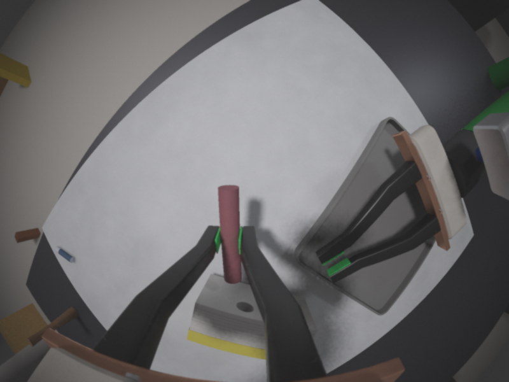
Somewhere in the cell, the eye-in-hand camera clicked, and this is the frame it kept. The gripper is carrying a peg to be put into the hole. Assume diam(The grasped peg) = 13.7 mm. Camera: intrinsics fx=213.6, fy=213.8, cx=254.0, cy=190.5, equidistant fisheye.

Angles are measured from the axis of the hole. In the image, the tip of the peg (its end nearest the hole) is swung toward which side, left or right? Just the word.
right
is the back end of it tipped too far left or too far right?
left
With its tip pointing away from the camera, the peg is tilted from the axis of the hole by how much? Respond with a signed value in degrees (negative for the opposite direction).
16
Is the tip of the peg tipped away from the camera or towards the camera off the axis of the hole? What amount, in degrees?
away, 16 degrees
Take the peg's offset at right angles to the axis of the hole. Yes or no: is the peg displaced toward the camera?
No
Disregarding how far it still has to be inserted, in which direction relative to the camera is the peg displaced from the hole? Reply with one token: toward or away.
away
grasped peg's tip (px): (232, 278)
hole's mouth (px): (245, 306)
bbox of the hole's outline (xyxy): [236, 301, 253, 312]
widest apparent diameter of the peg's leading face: 18 px
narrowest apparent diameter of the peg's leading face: 11 px
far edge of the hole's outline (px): (246, 302)
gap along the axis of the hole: 17.8 mm
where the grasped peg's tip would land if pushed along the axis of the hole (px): (227, 296)
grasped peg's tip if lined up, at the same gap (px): (251, 288)
